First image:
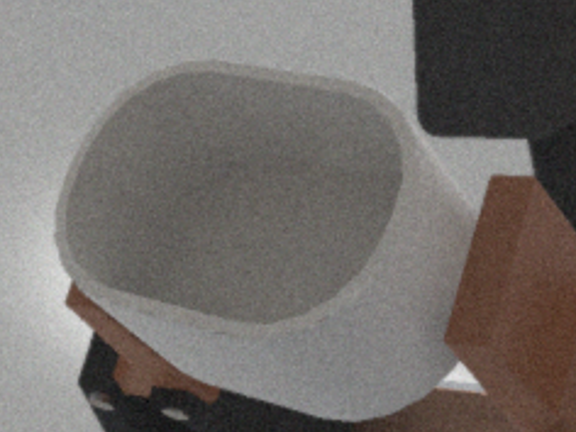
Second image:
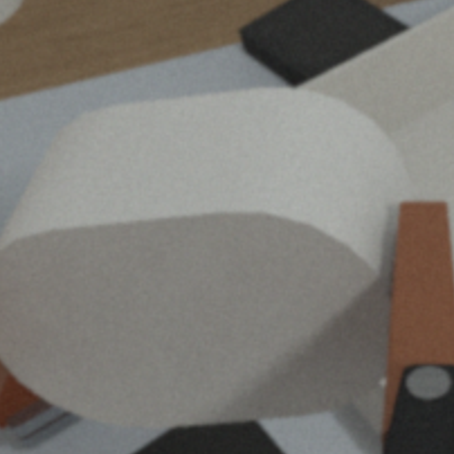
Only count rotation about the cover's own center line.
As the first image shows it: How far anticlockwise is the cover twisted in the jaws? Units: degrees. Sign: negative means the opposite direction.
-9
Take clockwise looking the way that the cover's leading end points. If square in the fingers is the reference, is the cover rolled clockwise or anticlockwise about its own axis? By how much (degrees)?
9 degrees anticlockwise
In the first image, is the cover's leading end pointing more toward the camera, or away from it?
Toward
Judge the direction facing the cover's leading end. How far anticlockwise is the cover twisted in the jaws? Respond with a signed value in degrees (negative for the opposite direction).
-9
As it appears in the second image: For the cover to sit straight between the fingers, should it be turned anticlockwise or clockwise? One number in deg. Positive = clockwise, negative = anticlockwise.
9
